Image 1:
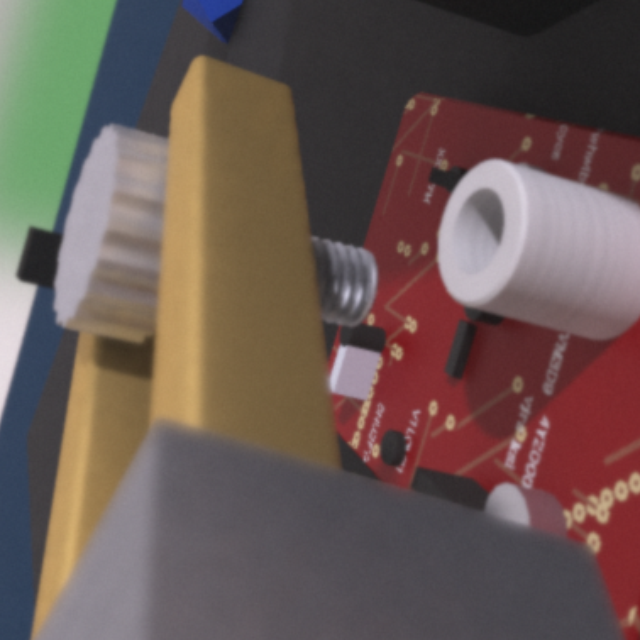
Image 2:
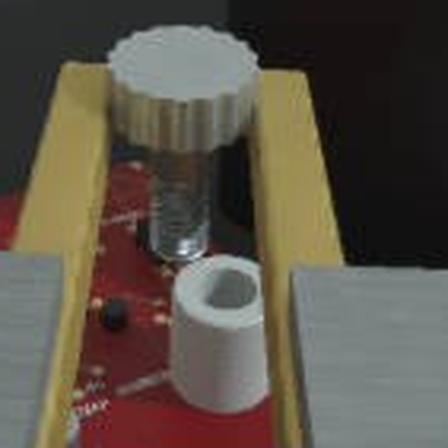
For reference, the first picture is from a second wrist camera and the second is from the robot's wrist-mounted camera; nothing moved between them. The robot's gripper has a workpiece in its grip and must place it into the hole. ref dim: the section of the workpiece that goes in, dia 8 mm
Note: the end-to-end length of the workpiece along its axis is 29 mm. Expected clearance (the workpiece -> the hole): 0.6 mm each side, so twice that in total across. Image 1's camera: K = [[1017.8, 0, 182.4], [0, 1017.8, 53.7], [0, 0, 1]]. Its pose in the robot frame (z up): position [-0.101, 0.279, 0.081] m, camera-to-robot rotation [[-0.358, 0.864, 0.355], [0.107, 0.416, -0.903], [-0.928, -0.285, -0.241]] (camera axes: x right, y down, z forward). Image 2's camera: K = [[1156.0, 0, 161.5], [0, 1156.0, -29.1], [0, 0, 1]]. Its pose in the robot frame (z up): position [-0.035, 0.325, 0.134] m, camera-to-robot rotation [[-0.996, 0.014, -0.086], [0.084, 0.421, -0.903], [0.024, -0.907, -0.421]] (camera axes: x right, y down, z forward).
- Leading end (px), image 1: (360, 288)
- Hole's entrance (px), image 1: (477, 230)
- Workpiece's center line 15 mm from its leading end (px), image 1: (222, 255)
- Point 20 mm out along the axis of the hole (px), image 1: (305, 182)
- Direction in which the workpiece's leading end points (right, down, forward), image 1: [0.93, 0.27, 0.24]
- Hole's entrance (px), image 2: (226, 288)
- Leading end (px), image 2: (179, 245)
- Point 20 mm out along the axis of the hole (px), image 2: (232, 173)
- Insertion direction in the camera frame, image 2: [-0.02, 0.91, 0.42]
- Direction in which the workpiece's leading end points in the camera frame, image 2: [-0.01, 0.90, 0.43]
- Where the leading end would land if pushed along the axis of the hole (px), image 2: (176, 311)
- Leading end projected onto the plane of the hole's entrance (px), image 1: (459, 314)

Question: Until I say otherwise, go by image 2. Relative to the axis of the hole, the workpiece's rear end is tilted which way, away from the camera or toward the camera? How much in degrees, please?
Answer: 1° toward

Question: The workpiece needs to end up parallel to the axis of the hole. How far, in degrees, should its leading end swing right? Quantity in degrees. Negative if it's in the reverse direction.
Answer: -1

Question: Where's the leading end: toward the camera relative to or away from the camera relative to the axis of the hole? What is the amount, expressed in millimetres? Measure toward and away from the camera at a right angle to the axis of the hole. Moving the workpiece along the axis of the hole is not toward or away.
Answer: 5.4 mm toward

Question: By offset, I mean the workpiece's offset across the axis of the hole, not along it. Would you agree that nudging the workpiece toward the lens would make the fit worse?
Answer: Yes
